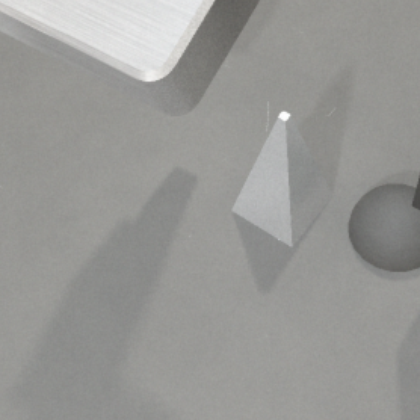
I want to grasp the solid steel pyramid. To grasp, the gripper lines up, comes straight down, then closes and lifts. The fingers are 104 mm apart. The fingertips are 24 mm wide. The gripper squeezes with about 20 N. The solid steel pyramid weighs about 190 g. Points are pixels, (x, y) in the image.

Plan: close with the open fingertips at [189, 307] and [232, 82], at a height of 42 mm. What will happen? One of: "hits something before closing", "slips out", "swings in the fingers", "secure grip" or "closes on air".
closes on air
